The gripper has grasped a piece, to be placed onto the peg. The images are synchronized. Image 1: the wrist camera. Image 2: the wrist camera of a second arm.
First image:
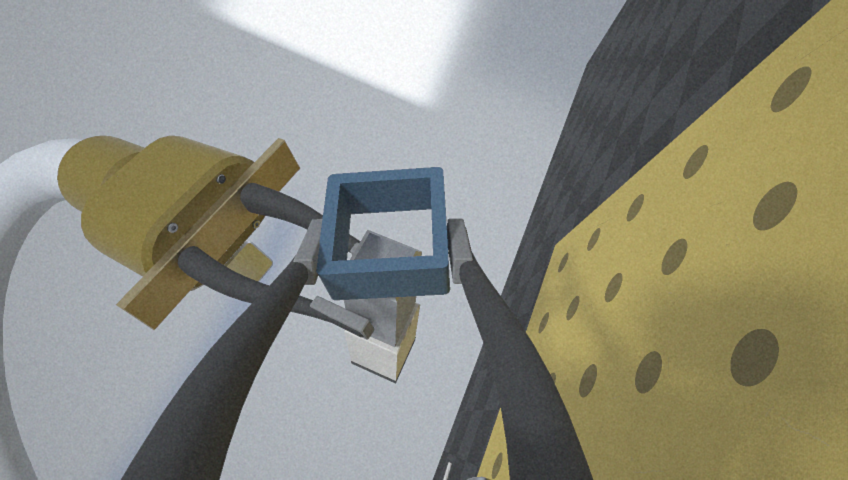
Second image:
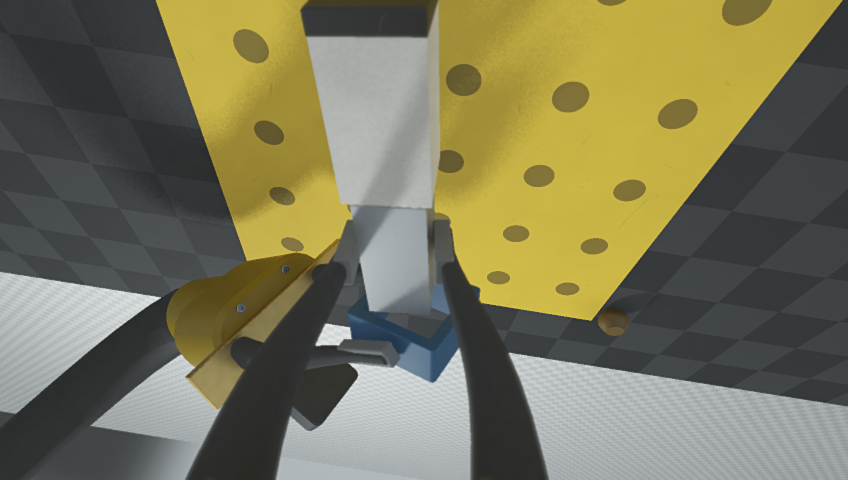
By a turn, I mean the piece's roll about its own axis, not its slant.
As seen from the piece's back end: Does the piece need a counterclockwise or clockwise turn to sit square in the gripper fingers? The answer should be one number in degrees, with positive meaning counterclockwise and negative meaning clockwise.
0

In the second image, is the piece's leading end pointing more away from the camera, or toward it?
toward
